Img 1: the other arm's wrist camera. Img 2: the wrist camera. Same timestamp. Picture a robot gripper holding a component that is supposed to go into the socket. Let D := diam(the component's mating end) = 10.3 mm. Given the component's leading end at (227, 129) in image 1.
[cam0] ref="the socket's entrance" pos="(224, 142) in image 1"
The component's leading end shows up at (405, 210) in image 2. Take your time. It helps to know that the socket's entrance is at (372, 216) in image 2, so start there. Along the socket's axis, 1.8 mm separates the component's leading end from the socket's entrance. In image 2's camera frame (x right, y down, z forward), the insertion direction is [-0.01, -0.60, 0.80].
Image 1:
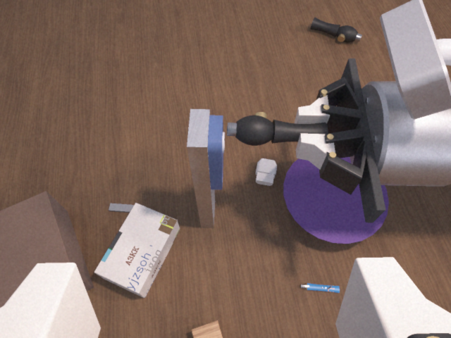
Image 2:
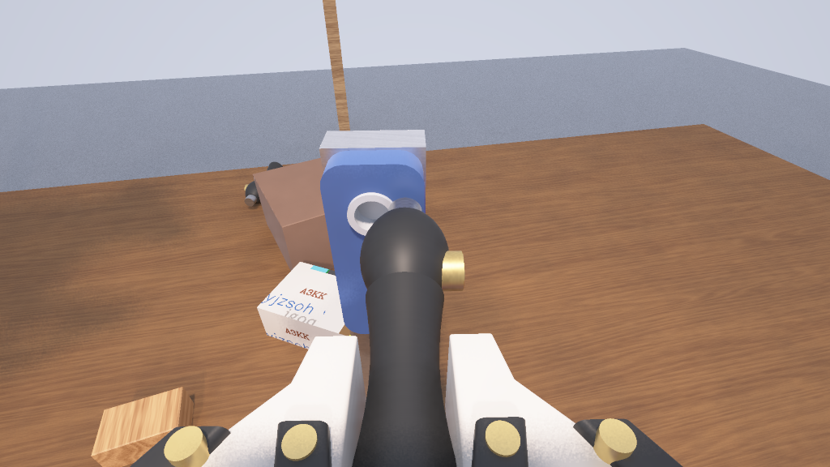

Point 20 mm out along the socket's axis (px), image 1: (250, 143)
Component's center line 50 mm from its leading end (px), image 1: (292, 132)
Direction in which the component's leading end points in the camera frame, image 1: [-1.00, -0.05, -0.03]
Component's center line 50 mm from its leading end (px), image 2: (404, 355)
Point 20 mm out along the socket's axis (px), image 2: (366, 257)
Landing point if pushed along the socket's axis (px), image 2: (405, 207)
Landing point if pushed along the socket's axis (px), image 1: (224, 129)
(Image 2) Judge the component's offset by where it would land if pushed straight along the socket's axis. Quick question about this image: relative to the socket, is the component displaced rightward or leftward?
It's displaced rightward.
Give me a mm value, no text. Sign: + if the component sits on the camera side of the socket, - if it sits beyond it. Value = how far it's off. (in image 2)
4.2
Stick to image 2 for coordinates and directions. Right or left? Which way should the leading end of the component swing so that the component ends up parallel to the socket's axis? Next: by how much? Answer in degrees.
Right, 0.5°
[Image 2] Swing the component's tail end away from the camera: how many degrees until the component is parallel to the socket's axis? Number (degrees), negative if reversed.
-2.9
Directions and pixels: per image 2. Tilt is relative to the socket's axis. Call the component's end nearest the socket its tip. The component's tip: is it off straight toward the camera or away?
Toward, by 2.9°.
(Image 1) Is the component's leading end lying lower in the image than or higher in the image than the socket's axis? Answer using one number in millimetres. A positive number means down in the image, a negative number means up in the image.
-10.3
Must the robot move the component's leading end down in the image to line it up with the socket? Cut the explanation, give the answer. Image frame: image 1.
Yes
